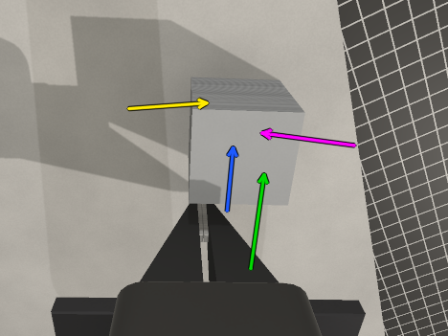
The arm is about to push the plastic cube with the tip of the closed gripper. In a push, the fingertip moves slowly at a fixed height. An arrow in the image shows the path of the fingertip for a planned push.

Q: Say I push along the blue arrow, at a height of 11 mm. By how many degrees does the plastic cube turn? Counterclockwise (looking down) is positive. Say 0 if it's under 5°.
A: 0
